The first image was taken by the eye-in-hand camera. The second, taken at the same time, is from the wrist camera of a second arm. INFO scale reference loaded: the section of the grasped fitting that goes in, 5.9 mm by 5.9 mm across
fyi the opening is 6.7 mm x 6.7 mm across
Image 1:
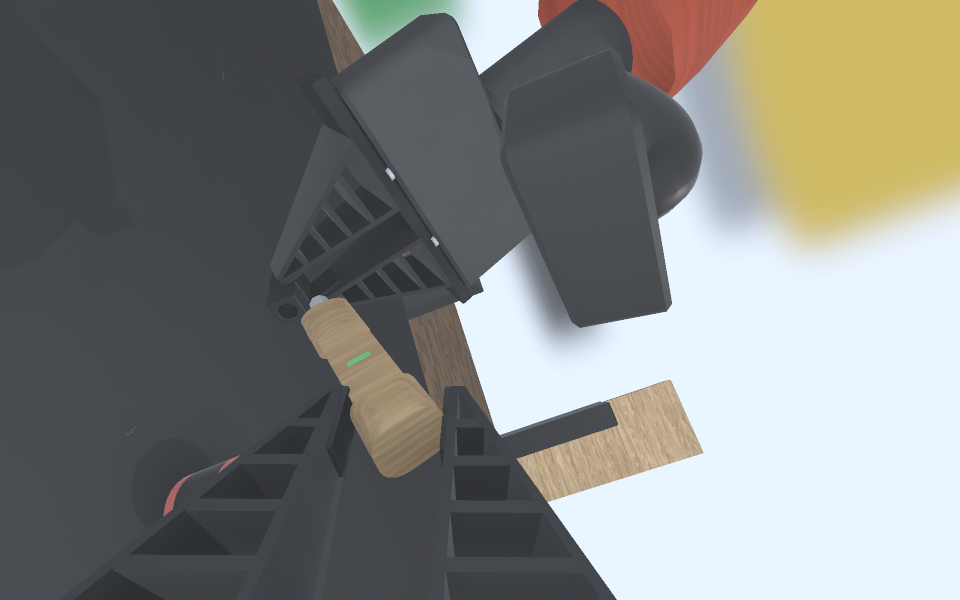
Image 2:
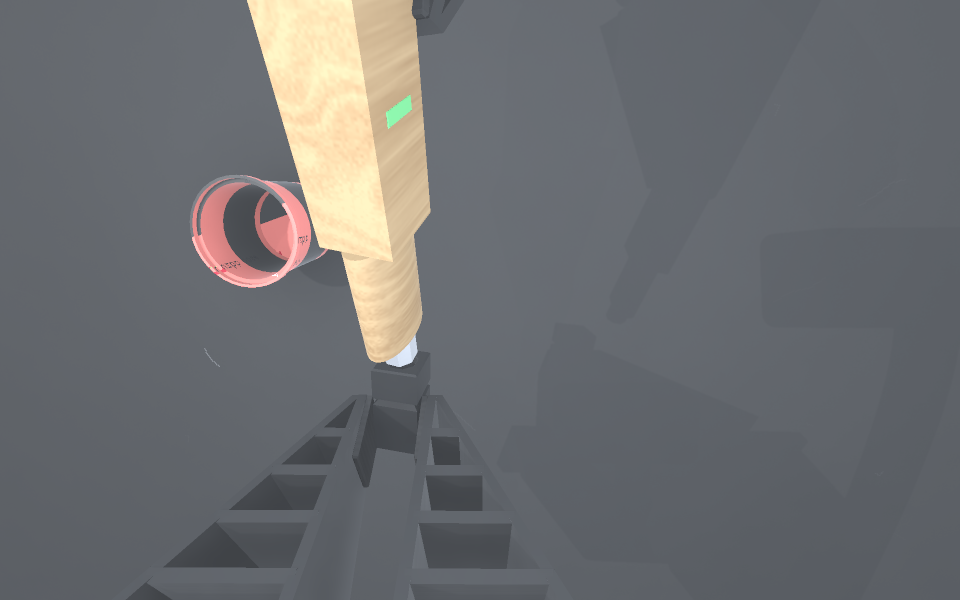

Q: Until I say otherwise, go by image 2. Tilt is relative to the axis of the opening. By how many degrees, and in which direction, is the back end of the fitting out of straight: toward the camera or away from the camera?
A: 18°, toward the camera
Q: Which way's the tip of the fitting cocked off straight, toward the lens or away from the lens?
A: Away
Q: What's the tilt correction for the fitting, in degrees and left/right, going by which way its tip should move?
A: 5° left
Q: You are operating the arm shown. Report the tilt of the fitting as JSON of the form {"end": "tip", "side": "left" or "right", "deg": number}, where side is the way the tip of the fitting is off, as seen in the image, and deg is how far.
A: {"end": "tip", "side": "right", "deg": 5}
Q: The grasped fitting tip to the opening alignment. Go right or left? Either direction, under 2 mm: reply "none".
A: none
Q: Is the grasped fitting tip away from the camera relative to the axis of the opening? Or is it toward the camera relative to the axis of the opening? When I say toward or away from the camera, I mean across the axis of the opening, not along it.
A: toward
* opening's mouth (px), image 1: [287, 311]
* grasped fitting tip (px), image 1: [319, 303]
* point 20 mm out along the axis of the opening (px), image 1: [283, 347]
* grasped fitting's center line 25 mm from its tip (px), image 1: [342, 338]
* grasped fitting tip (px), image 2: [400, 354]
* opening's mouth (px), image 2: [401, 360]
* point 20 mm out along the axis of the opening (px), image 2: [399, 278]
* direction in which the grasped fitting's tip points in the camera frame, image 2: [-0.01, 0.74, 0.67]
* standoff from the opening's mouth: 11.1 mm
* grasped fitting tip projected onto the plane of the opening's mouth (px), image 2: [401, 403]
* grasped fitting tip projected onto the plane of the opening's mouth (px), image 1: [319, 285]
